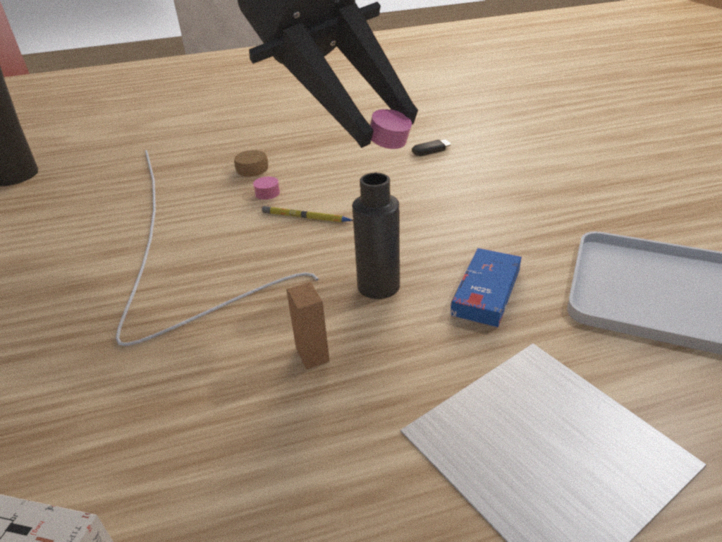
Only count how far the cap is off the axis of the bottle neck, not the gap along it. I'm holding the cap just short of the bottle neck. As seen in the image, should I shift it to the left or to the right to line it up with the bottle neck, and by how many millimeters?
To the left, 9.9 mm
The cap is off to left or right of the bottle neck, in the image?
Right
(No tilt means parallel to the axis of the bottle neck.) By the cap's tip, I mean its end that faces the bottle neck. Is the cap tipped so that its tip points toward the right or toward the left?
Its tip points toward the left.
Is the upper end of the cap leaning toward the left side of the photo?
No
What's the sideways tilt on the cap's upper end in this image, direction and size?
Right, 15°
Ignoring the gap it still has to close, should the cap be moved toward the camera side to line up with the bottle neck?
No
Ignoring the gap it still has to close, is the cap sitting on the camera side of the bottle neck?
Yes
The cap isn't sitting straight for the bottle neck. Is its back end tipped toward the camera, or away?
Toward
